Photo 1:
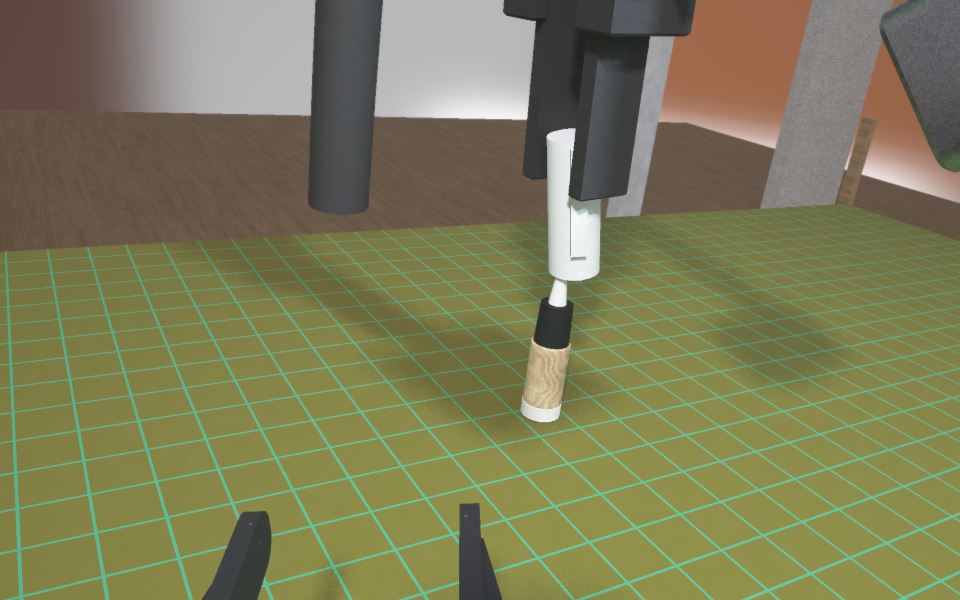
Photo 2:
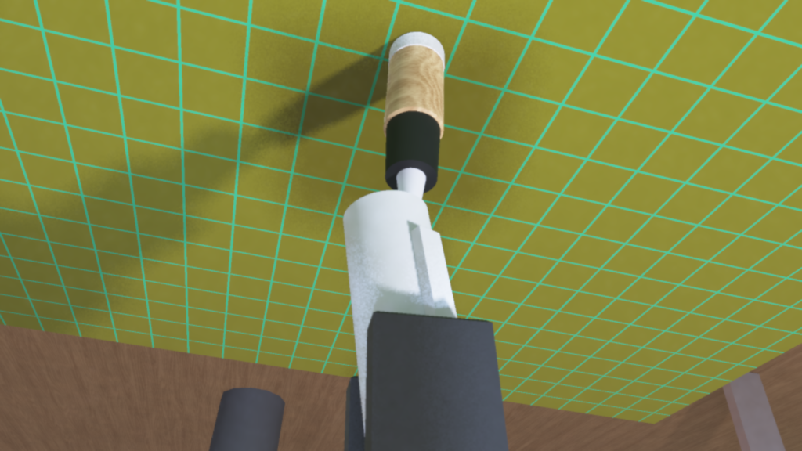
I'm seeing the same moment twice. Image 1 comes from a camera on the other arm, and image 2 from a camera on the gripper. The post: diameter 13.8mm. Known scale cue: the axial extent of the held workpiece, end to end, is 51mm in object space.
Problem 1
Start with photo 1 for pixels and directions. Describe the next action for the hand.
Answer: Tilt the held workpiece's rear end 8° right and 7° away from the camera, pivoting on its leading end. Shift the held workpiece 4.1 mm left and 3.5 mm towards the camera. Then push it straight on.
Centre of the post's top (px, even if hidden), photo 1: (561, 276)
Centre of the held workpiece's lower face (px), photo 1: (573, 270)
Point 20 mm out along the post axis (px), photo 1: (569, 225)
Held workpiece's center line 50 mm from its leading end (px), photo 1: (574, 138)
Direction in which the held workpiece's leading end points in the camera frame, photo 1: [0.05, 0.89, 0.46]
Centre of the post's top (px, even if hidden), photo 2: (409, 212)
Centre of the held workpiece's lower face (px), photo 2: (385, 216)
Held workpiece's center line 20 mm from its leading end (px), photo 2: (397, 295)
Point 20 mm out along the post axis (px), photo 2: (406, 288)
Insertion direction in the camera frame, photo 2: [0.04, -0.79, 0.61]
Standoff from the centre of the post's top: 2.1 mm
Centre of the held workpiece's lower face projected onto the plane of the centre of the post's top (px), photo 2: (386, 208)
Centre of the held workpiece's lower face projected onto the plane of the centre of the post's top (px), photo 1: (573, 275)
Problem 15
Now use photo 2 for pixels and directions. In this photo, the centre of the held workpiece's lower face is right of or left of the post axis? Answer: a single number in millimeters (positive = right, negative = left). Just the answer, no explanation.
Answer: -5.3
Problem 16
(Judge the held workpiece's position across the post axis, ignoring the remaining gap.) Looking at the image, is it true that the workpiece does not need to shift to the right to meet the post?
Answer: No
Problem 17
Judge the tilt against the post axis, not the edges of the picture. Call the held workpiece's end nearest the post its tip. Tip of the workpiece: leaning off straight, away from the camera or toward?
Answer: Toward
